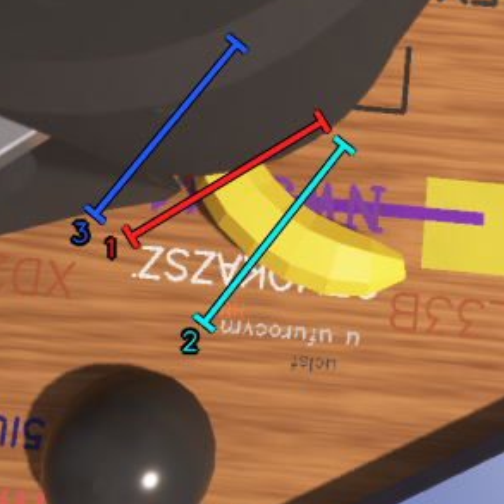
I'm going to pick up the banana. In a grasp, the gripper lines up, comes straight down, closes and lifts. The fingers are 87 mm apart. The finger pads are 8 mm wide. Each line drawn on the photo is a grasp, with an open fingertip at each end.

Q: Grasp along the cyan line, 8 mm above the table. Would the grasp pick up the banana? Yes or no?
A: Yes
